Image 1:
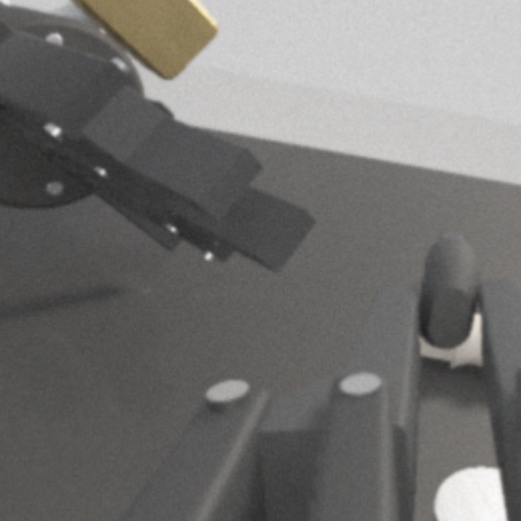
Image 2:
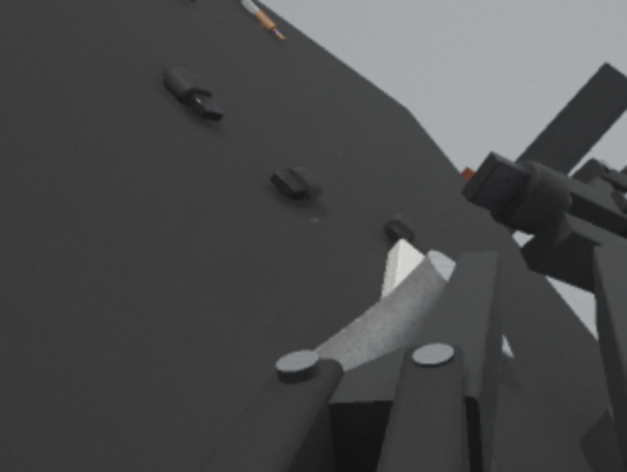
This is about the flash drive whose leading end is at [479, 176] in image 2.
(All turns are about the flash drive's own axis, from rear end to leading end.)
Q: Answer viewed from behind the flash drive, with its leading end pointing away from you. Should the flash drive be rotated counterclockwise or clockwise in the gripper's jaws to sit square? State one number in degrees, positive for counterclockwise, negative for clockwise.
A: 13.0
